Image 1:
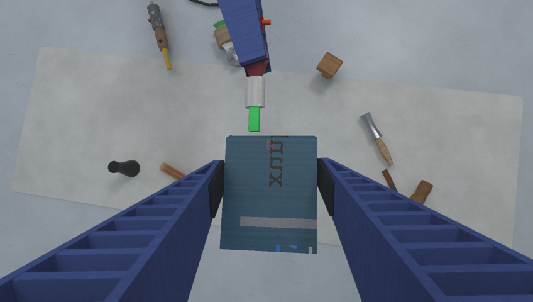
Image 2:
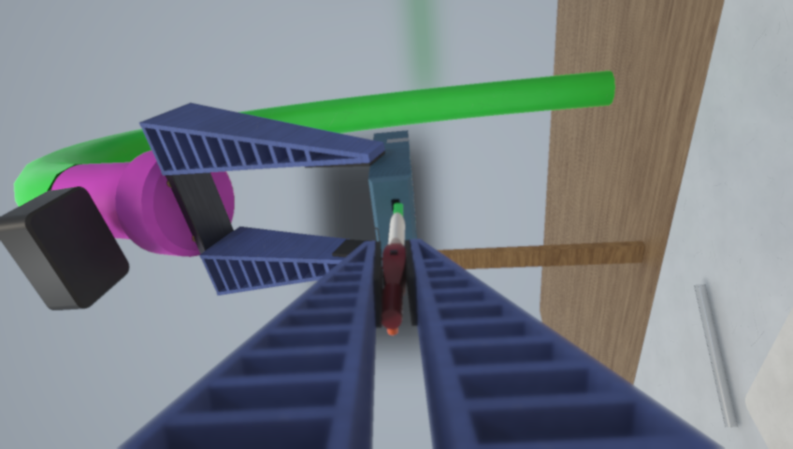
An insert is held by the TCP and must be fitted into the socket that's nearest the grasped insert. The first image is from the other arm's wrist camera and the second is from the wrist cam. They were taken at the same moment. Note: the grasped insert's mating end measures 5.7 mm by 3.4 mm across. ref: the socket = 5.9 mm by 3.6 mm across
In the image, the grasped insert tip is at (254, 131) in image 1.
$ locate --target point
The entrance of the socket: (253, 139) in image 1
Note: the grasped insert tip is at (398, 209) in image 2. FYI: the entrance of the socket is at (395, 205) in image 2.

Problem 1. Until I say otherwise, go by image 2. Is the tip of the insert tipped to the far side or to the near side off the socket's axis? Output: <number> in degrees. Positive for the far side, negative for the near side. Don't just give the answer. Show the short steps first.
If it were straight, the insert would be seen about 28° from end-on
It's seen about 28° from end-on
Its back end leans 28 - 28 = 0°
Answer: 0
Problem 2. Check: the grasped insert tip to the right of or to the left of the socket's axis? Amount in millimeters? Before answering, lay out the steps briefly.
Tip at (398, 209), socket at (395, 205)
Gap along the axis ≈ 4.5 mm
Pushed straight in, it lands at (398, 204)
Its miss has a component of 2.9 px right
Scale that way ≈ 2.49 px/mm
Offset = 2.9 / 2.49 = 1.2 mm
Answer: 1.2 mm right
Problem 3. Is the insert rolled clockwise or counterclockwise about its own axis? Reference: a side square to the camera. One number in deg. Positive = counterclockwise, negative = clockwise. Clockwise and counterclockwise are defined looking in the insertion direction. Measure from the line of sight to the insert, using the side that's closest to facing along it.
5
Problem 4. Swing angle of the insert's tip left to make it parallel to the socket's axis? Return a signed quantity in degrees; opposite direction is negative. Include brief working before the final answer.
Tip at (398, 209)
50 mm back along its center line: (393, 286)
If it were straight, that would be at (399, 287)
The difference has a component of 5.8 px left
At about 3.29 px/mm, that's 5.8 / 3.29 = 1.8 mm
Its back end leans asin(1.8 / 50) = 2° that way, so its tip points right
Answer: 2
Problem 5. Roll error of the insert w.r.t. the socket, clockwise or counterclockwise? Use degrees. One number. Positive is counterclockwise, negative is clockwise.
-3
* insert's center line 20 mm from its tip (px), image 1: (254, 94)
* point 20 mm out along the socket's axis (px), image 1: (255, 102)
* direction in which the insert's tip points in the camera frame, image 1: [-0.02, 0.99, -0.16]
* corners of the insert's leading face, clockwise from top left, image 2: (394, 203), (402, 203), (403, 216), (394, 216)
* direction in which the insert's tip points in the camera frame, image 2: [0.04, -0.49, 0.87]
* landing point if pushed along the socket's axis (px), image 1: (253, 139)
